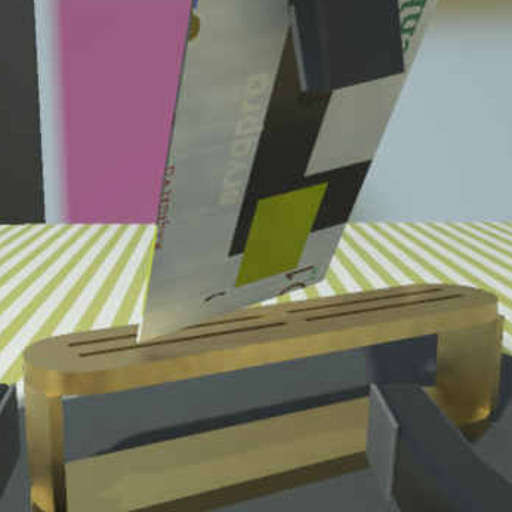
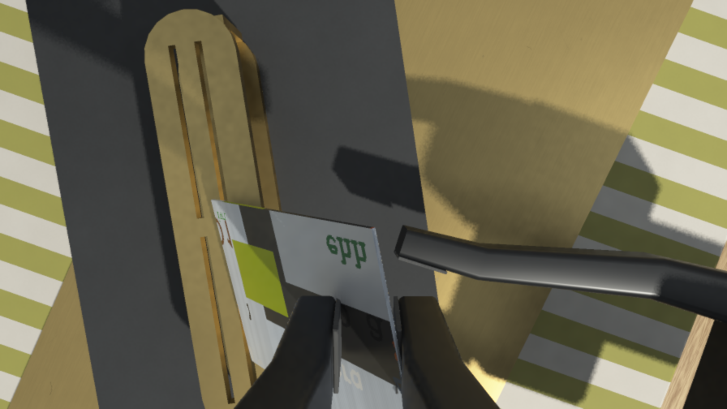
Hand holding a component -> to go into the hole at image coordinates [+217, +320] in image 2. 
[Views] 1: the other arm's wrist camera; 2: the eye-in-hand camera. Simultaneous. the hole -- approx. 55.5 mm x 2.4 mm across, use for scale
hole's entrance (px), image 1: [174, 329]
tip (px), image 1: [235, 309]
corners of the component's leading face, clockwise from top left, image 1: [142, 339], [316, 281], [318, 283], [143, 341]
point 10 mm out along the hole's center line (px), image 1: [174, 290]
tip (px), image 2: [233, 281]
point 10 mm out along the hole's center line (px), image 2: [209, 329]
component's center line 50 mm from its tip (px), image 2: [311, 317]
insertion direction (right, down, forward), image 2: [0.02, -0.06, 1.00]
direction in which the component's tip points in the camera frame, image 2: [-0.56, -0.07, 0.83]
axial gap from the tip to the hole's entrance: 6 mm
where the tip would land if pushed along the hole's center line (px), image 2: [236, 278]
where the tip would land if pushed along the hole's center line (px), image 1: [235, 331]
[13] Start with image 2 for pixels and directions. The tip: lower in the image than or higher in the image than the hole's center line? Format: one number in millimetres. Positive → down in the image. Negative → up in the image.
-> -14
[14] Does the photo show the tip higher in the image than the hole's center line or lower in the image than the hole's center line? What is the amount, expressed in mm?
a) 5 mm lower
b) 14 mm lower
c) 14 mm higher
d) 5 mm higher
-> c
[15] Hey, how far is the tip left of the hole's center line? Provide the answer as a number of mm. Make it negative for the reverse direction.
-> -6
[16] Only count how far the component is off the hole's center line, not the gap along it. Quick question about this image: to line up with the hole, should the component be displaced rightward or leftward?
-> It should be displaced leftward.
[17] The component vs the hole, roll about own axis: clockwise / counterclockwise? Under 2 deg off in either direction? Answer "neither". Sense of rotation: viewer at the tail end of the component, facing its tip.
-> counterclockwise
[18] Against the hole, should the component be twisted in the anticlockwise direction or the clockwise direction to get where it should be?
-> clockwise
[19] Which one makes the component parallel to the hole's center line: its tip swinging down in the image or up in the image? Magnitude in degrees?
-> down, 1 deg
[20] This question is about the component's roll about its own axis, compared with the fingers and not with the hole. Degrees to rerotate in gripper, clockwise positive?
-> +14°
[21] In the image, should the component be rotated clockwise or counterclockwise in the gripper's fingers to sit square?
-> clockwise
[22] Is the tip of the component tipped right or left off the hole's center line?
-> left
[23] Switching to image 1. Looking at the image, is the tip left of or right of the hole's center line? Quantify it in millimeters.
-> right, 15 mm
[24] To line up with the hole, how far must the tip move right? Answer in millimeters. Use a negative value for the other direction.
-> -15
